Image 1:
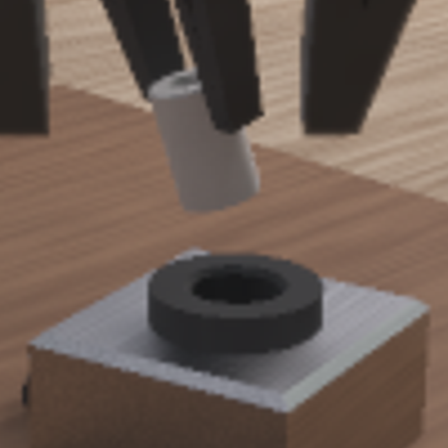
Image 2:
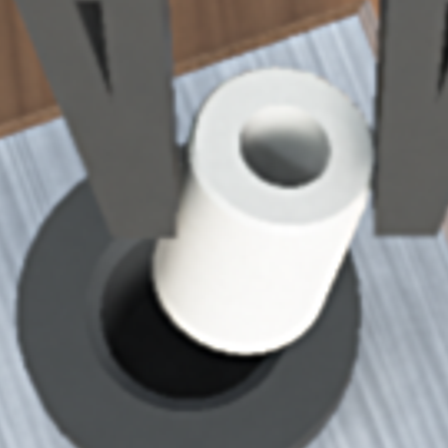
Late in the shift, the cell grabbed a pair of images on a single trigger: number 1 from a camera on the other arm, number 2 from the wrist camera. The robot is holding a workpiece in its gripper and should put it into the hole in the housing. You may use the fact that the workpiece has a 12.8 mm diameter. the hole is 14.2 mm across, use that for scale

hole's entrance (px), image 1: (236, 284)
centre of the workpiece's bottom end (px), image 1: (221, 195)
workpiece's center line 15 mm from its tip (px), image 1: (195, 106)
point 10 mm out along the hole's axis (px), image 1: (237, 223)
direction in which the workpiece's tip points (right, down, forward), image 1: [0.24, 0.90, 0.35]
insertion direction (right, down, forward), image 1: [-0.03, 0.94, 0.34]
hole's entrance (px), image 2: (189, 309)
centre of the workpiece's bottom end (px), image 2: (240, 272)
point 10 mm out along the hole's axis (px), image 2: (184, 280)
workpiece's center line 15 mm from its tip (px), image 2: (274, 176)
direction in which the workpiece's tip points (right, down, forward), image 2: [-0.22, 0.41, 0.88]
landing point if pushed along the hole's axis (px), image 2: (242, 311)
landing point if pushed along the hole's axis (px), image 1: (219, 275)
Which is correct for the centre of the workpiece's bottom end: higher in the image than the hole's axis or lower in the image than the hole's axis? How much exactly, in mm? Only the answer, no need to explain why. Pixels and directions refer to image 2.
0 mm
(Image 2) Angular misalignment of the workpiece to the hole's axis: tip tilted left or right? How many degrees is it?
left, 10°
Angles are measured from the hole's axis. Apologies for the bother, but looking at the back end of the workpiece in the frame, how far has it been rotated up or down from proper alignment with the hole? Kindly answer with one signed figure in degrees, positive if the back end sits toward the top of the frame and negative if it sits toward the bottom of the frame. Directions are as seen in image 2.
+13°
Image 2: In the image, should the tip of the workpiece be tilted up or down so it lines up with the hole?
up
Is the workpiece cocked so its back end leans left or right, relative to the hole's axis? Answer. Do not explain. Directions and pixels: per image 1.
left
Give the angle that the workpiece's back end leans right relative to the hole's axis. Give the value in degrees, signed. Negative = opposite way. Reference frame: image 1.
-16
